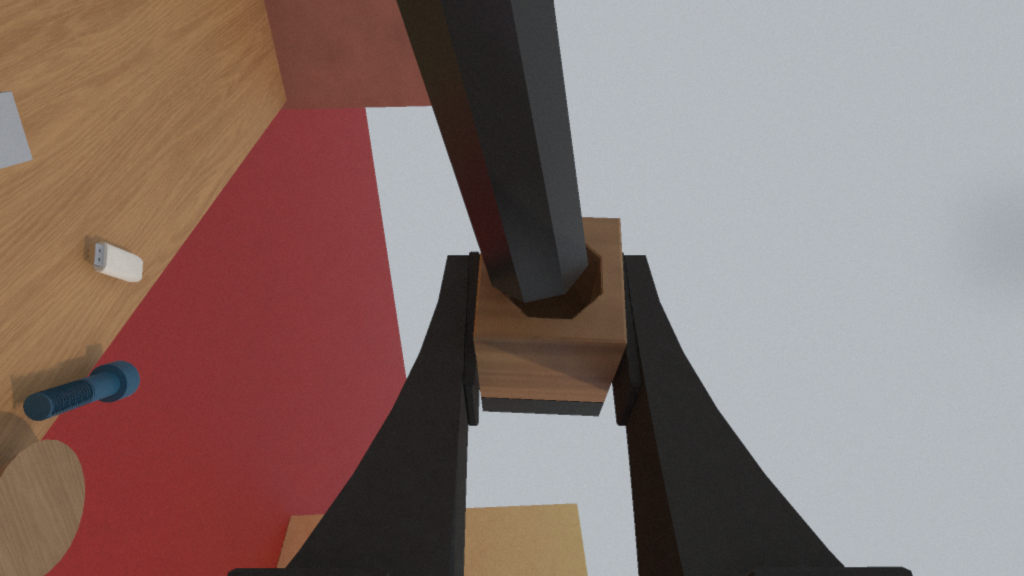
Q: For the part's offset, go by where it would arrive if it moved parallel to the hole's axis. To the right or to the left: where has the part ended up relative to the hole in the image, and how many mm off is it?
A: To the left, 2.1 mm
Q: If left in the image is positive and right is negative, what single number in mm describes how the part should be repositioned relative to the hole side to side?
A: -2.1 mm
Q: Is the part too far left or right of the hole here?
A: left
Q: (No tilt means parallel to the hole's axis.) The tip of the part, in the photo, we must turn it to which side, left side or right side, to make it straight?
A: left
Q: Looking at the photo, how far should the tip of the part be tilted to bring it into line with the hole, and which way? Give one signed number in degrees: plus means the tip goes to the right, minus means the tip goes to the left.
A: -11°
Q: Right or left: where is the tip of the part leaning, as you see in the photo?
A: right
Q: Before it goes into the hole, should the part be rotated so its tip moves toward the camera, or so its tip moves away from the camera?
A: It should be rotated so its tip moves away from the camera.
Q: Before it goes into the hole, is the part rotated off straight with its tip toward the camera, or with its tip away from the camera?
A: It's rotated with its tip toward the camera.
